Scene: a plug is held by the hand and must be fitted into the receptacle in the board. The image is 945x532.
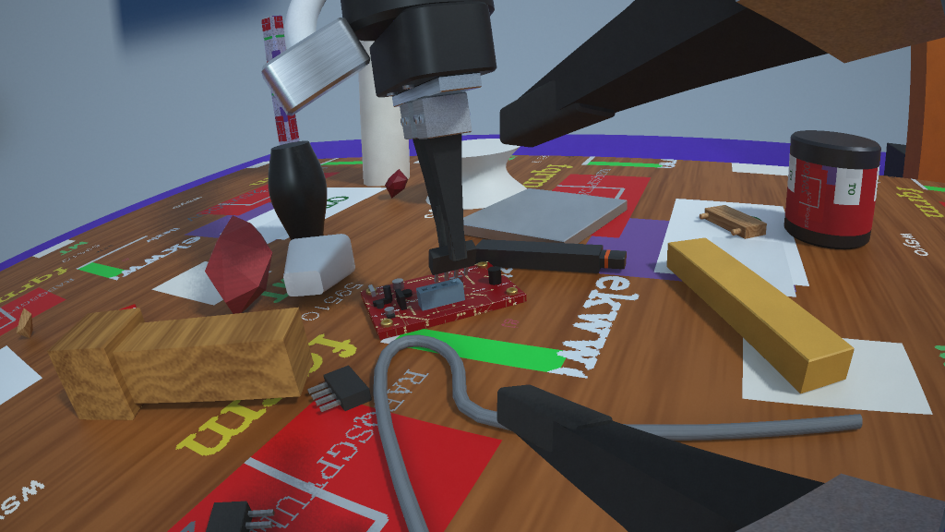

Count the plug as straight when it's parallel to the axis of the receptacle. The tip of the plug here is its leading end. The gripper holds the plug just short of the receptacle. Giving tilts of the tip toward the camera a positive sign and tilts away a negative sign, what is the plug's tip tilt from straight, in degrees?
-26°
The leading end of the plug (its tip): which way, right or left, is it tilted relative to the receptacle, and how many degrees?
Left, 7°
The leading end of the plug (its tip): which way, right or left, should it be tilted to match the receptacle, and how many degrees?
Right, 7°
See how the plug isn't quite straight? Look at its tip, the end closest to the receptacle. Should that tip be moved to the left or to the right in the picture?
Right
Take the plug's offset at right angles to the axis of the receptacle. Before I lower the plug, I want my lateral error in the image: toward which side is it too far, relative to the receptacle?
The right.
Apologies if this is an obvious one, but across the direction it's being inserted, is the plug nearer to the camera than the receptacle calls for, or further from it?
nearer
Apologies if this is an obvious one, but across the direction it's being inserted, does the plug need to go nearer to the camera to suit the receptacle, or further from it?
further
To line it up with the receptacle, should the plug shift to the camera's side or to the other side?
the other side
